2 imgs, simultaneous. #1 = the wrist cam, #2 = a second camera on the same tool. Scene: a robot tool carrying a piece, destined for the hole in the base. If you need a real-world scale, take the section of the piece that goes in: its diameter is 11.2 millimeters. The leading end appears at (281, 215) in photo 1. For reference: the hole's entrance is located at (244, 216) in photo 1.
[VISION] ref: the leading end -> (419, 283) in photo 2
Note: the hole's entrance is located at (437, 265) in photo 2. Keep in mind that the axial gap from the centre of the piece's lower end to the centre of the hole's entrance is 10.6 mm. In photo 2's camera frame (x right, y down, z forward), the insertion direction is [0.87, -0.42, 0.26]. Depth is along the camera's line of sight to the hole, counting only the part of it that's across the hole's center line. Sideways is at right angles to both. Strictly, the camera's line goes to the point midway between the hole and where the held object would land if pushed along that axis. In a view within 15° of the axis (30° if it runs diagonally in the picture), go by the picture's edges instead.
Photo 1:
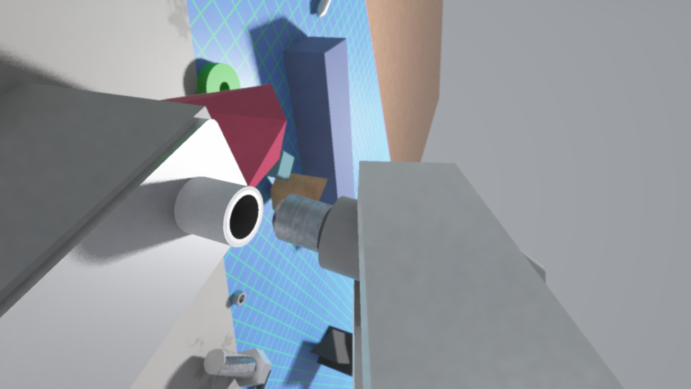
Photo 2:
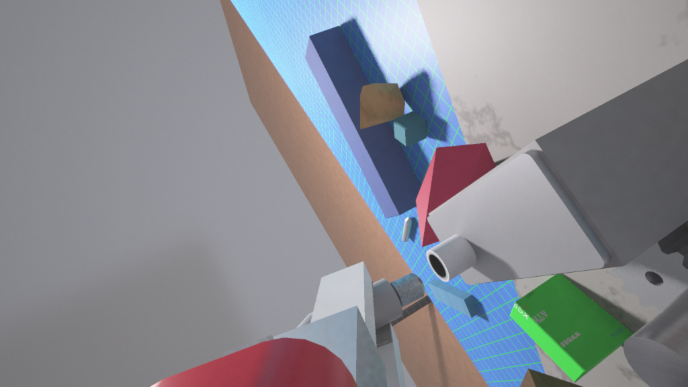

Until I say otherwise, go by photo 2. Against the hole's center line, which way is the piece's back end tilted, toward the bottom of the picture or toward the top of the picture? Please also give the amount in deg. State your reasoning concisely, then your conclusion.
Leading end at (419, 283)
20 mm back along its center line: (379, 303)
If it were straight, that would be at (381, 306)
The difference has a component of 3.6 px toward the top of the picture
At about 2.49 px/mm, that's 3.6 / 2.49 = 1.4 mm
Its back end leans asin(1.4 / 20) = 4° that way, so its leading end points toward the bottom of the picture
Answer: 4 degrees up

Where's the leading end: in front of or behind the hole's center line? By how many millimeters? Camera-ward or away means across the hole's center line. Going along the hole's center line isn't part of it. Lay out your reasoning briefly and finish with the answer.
Photo 2: leading end at (419, 283), hole at (437, 265)
Photo 1: leading end at (281, 215), hole at (244, 216)
Let g be the gap along the axis, d the offset away from photo 2's camera, and s the offset downward in photo 2
s ≈ 2.4 mm
In photo 2 it looks 10.5 mm out along the axis: 0.93 g + 0.37 d = 10.5
In photo 1 it looks -2.5 mm across the axis (down is positive): -0.9 d - 0.43 s = -2.5
Solving: g = 10.6 mm, d = 1.6 mm
Answer: 1.6 mm behind
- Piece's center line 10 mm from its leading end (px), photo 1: (318, 226)
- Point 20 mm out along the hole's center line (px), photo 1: (315, 235)
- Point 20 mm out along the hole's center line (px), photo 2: (399, 288)
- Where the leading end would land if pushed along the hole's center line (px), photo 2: (439, 271)
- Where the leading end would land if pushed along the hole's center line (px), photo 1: (244, 206)

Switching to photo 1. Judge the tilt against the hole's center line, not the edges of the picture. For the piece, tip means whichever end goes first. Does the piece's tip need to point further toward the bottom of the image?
Yes

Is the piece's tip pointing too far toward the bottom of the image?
No
